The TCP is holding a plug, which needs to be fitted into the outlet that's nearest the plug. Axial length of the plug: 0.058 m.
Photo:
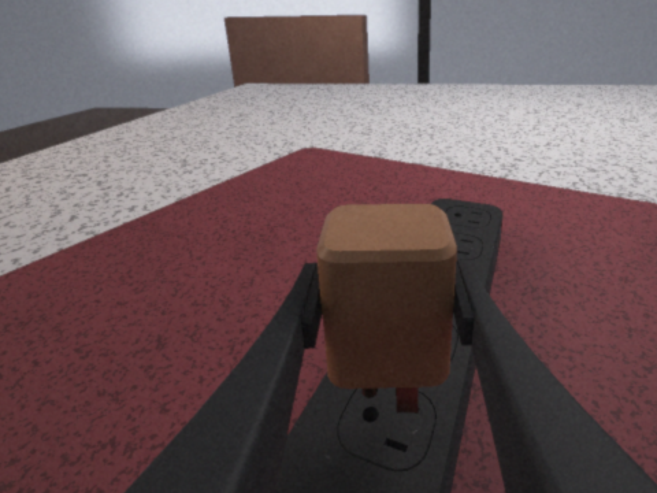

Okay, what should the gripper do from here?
Twist the plug 21 deg clockwise, as seen from its top. Move the plug 0.7 mm to the left and 0.6 mm away from the viewer. Then slide it straight in.
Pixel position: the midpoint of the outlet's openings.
(387, 420)
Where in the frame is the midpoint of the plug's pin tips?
(388, 391)
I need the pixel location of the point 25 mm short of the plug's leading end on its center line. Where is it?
(388, 327)
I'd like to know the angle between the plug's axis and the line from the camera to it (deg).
39
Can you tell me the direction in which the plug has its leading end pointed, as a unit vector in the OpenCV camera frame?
[0.01, 0.93, 0.36]
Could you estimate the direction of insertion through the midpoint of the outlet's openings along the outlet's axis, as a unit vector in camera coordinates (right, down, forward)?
[0.02, 0.94, 0.35]
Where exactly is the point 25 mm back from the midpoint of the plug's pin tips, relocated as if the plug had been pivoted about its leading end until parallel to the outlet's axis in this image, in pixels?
(387, 327)
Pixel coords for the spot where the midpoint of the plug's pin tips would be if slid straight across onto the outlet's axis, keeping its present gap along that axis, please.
(386, 390)
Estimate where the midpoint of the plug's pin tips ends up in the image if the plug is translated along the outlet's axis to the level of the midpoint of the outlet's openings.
(389, 422)
